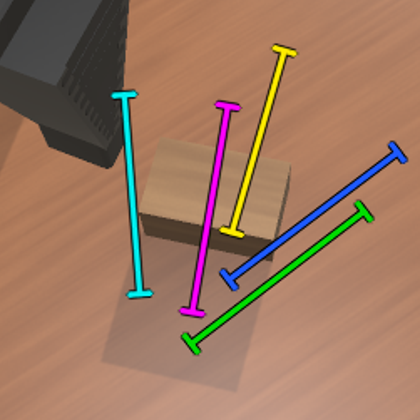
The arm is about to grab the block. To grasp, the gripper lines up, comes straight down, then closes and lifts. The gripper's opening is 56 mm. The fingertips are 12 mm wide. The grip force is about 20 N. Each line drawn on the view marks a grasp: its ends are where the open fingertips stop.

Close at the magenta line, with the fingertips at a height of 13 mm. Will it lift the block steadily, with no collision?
Yes
